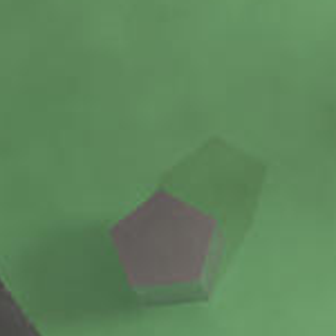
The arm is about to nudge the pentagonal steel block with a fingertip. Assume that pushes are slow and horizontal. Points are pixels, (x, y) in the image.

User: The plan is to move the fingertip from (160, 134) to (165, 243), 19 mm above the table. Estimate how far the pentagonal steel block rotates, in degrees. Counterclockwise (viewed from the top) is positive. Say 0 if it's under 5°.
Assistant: 0
